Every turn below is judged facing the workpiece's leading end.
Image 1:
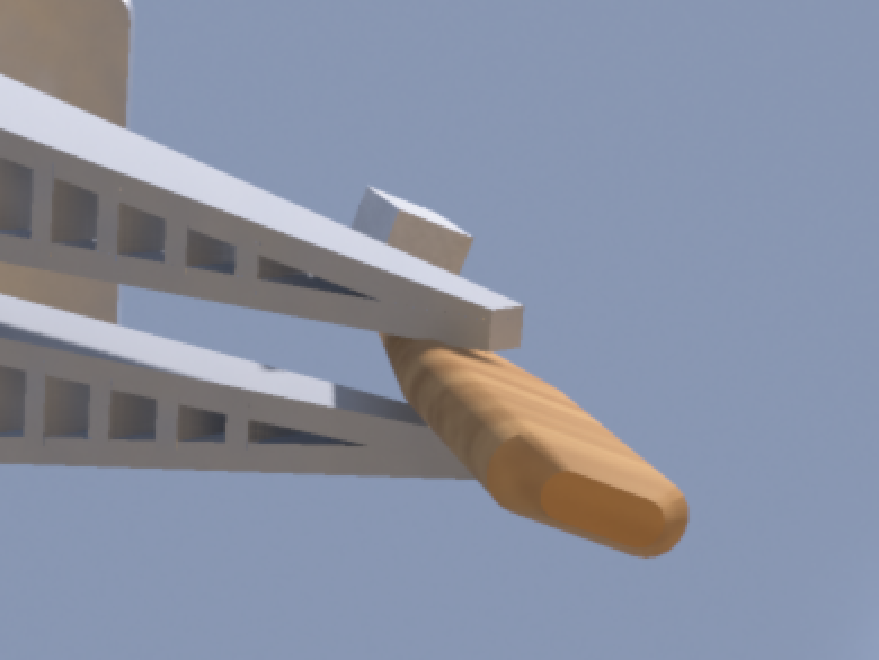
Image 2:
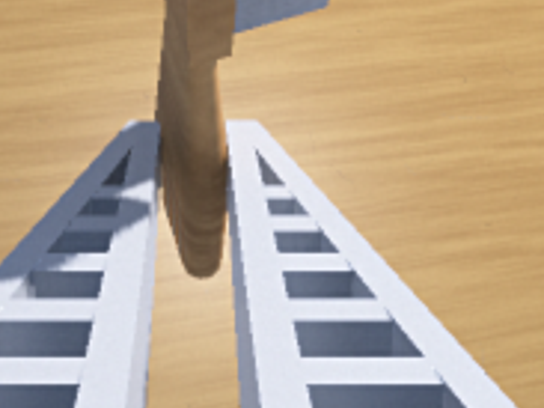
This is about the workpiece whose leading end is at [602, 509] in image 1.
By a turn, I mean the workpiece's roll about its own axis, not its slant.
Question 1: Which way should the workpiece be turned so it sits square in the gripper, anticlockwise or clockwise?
Anticlockwise
